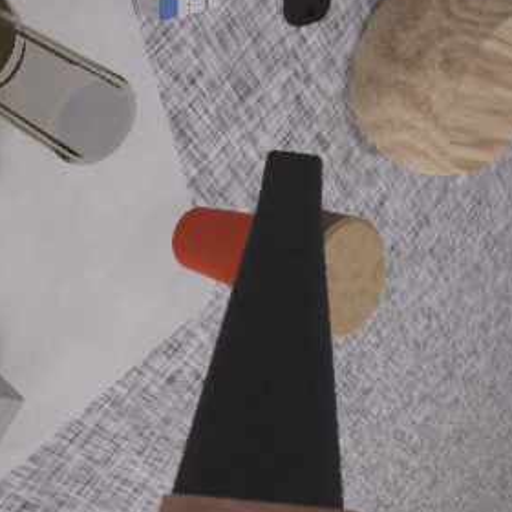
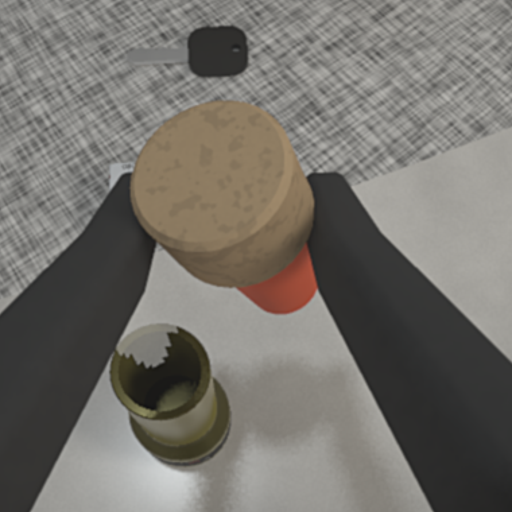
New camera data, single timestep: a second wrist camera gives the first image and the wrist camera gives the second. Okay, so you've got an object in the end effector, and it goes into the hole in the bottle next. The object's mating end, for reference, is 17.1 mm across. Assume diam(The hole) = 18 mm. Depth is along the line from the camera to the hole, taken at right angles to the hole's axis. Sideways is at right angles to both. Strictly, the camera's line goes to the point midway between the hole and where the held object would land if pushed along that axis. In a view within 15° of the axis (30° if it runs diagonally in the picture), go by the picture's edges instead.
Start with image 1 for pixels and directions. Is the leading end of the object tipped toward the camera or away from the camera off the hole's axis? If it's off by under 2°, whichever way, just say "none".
Away

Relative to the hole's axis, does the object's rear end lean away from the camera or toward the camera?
Toward

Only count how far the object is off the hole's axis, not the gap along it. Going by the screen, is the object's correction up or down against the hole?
The correction is up on the screen.

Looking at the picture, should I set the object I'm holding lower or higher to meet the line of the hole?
higher

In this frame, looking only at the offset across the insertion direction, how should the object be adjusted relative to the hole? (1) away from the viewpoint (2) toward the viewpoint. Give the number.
2

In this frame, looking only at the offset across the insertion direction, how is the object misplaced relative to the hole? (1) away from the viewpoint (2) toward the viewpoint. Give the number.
1

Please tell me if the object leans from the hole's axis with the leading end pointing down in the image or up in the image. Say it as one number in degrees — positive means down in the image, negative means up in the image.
+12

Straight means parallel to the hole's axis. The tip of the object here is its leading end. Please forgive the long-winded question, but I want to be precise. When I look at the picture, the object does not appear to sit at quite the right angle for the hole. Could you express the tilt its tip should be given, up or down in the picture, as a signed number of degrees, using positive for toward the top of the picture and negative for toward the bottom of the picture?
+12°

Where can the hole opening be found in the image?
(95,119)

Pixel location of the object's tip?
(197,238)

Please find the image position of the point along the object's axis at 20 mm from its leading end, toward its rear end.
(257,254)

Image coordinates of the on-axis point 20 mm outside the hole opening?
(152,154)

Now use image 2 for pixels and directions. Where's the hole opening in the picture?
(159,370)

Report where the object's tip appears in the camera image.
(283,279)

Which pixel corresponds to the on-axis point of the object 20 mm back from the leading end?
(256,240)

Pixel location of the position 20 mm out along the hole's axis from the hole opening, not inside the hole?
(149,347)

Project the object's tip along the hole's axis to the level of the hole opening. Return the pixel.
(277,310)

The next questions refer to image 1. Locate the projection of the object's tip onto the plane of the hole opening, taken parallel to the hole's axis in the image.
(144,202)
